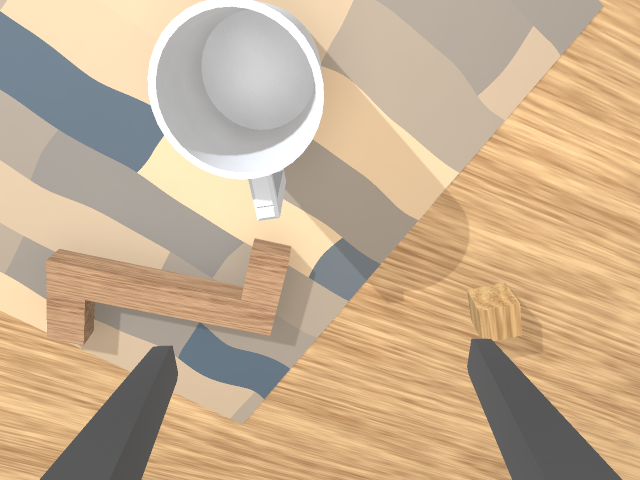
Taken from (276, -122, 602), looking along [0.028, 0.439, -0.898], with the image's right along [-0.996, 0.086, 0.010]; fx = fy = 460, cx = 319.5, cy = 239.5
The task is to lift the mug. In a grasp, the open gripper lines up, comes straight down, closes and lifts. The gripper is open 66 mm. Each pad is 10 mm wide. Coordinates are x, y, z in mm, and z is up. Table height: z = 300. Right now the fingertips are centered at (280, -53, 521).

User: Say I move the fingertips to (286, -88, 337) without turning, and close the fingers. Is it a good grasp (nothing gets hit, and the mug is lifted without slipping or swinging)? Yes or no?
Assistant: Yes

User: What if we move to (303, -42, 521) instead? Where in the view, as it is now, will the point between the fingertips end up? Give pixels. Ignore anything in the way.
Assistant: (229, 399)

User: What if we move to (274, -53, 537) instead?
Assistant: (356, 407)

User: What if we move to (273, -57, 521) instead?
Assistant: (354, 339)

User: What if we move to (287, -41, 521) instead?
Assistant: (297, 398)

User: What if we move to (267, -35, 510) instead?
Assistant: (378, 376)

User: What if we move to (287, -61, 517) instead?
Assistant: (288, 322)
